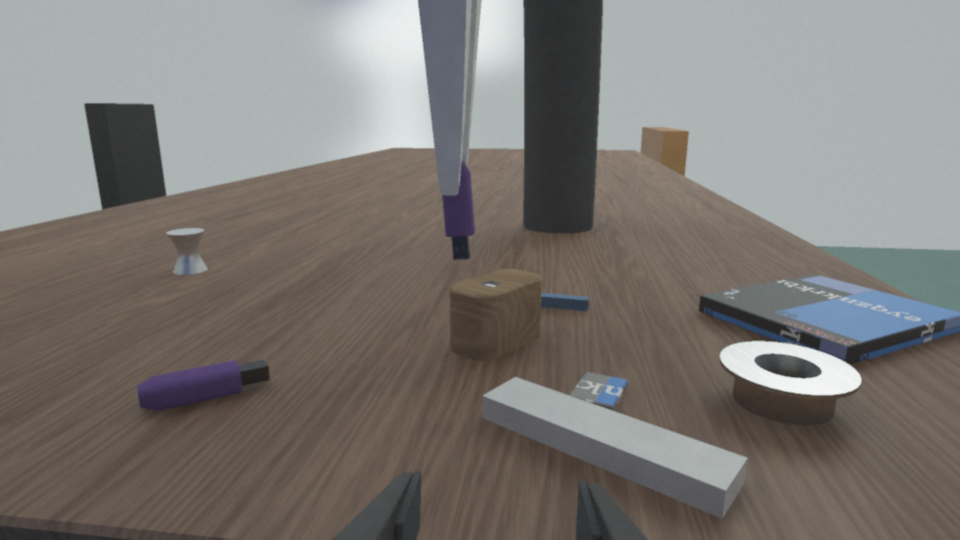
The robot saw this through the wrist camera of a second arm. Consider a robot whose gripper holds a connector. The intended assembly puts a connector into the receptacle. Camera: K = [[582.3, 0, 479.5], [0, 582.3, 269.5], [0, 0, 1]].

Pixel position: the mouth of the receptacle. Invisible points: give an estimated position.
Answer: (490, 283)
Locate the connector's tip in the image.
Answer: (462, 258)
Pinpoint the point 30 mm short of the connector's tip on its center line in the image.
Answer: (457, 200)
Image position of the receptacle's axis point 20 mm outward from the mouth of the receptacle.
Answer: (491, 244)
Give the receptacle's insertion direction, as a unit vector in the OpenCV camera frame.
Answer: [0.00, 0.96, 0.26]
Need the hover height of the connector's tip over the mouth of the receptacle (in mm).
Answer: 9.7 mm
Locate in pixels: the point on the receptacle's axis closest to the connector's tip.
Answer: (491, 265)
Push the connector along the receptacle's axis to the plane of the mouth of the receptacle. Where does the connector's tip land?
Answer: (462, 276)
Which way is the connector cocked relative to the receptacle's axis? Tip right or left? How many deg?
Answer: right, 4°
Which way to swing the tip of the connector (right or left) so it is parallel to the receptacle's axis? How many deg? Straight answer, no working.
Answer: left, 4°
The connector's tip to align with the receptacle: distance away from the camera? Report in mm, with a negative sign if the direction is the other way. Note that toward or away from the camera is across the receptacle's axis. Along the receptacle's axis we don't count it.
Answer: -13.3
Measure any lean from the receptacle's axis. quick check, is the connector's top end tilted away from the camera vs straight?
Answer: yes
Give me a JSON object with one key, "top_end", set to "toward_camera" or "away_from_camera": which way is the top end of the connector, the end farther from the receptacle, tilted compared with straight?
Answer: {"top_end": "away_from_camera"}
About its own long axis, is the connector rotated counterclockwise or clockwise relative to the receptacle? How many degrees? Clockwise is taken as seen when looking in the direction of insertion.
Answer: Hard to tell from this view: probably between 23° counterclockwise and 54° counterclockwise. I'd look again from closer, or from another side.
